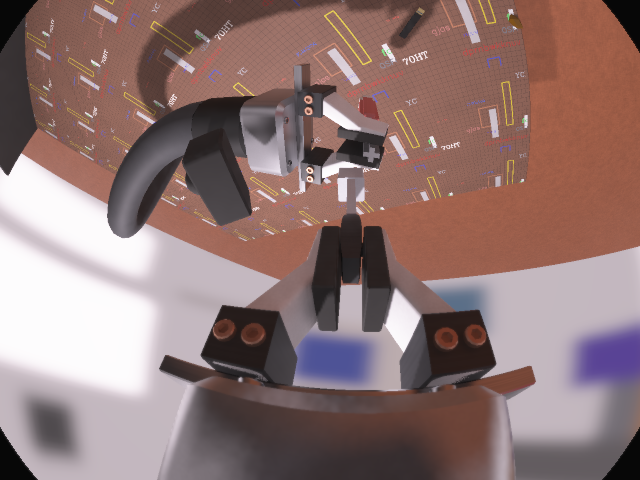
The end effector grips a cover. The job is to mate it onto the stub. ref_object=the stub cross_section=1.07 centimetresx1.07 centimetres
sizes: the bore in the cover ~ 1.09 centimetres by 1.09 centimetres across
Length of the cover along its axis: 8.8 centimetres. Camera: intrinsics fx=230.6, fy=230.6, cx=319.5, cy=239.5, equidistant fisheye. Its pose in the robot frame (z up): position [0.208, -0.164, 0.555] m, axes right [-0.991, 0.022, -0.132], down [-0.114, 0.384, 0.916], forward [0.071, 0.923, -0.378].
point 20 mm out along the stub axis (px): (372, 170)
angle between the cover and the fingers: 0°
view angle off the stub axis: 28°
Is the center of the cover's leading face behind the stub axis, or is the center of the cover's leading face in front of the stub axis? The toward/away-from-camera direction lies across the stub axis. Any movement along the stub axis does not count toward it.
behind
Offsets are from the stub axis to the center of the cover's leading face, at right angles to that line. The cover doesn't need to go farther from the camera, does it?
No, it doesn't.
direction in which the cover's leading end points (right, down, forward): [0.11, -0.61, 0.78]
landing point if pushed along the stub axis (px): (351, 176)
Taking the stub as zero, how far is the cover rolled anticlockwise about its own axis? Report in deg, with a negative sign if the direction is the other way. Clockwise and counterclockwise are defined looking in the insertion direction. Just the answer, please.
+7
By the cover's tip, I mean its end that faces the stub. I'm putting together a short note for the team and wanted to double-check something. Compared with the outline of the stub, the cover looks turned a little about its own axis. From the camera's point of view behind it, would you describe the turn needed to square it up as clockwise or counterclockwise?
Clockwise
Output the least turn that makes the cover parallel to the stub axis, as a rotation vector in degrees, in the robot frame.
[-11, 2, 1]
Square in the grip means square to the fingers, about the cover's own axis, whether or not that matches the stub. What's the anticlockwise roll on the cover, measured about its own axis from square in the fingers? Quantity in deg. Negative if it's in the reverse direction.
0
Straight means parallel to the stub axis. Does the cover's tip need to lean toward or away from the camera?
It needs to lean toward the camera.
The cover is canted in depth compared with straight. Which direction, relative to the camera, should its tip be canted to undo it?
Toward the camera
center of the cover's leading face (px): (351, 178)
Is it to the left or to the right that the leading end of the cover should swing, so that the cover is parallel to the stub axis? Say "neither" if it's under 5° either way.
neither
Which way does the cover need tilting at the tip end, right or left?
Right
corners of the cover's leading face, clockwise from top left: (338, 167), (362, 167), (362, 188), (339, 189)
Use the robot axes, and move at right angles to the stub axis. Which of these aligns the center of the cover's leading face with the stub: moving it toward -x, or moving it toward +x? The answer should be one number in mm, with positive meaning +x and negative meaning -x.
-11.2
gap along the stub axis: 2.0 mm
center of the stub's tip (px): (371, 155)
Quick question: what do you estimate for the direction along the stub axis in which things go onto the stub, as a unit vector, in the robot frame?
[-0.02, 0.31, -0.95]
